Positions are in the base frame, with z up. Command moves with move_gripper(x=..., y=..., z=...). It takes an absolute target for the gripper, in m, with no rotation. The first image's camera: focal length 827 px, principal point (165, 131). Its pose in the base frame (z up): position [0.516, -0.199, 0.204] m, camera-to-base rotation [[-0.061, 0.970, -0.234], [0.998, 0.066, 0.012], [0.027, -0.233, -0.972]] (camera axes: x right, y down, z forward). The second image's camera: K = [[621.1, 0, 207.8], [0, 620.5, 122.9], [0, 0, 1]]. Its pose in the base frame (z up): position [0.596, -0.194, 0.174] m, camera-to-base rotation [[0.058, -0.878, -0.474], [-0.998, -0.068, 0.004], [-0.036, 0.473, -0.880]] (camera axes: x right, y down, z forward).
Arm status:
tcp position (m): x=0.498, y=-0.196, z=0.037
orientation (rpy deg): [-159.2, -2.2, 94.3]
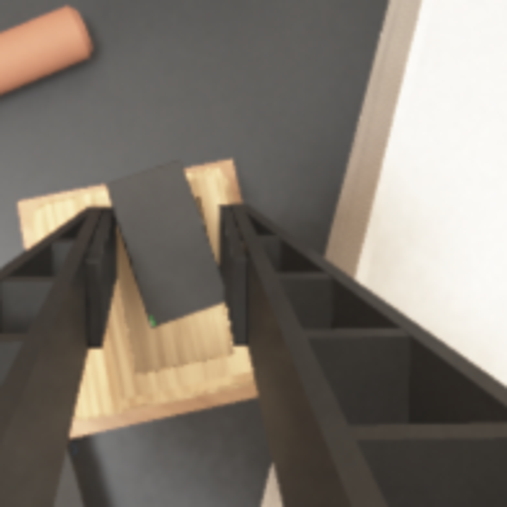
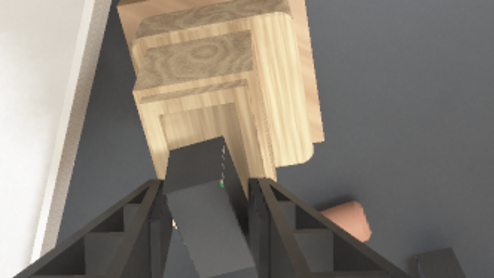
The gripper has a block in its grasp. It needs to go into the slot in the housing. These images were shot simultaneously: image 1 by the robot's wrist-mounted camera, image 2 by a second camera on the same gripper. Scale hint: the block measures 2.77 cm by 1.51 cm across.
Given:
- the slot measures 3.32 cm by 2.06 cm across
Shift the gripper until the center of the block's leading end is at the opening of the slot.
move_gripper(x=0.504, y=-0.195, z=0.036)
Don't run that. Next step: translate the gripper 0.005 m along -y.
move_gripper(x=0.498, y=-0.201, z=0.037)
